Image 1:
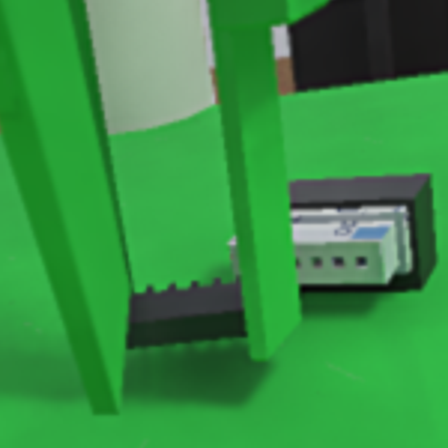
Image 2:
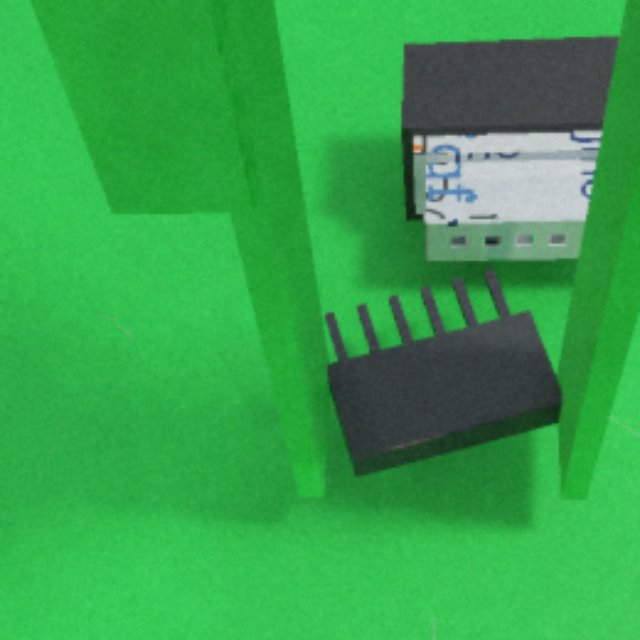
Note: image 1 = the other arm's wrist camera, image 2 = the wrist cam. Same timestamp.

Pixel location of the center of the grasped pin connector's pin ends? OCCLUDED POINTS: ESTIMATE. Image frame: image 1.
[206, 282]
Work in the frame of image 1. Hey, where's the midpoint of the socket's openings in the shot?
[305, 263]
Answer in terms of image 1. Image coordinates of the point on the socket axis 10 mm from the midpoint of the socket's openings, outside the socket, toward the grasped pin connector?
[291, 281]
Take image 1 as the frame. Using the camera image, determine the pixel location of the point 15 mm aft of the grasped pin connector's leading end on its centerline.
[200, 307]
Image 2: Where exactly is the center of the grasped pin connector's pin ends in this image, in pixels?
[409, 294]
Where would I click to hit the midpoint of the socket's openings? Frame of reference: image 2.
[541, 240]
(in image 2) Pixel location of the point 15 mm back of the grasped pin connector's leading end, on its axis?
[436, 374]
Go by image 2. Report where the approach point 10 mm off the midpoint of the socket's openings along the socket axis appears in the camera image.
[542, 295]
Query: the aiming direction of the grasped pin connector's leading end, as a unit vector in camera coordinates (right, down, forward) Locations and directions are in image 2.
[-0.25, -0.89, 0.39]
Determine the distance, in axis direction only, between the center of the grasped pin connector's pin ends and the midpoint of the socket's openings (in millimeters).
9.1 mm
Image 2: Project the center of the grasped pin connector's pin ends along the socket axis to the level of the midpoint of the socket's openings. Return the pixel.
[410, 244]
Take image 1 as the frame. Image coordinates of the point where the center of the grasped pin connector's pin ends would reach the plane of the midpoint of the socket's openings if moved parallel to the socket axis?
[221, 266]
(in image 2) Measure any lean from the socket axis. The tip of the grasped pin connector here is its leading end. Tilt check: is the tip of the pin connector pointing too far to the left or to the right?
left
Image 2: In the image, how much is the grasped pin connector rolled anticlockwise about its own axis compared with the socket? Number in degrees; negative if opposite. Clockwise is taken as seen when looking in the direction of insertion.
-0.8
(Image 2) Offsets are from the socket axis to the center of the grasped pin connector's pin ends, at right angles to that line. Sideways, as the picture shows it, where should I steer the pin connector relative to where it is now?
Further right
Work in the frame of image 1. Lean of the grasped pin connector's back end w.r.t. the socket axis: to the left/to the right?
right
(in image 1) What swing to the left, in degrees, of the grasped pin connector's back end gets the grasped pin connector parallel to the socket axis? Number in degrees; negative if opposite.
16.7
